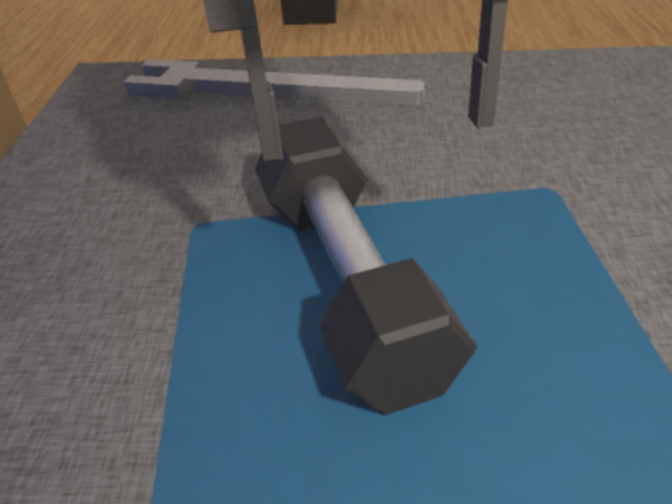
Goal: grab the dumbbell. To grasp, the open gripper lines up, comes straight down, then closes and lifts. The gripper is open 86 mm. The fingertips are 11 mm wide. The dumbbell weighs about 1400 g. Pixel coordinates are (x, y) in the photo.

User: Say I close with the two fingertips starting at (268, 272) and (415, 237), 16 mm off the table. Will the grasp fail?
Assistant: No
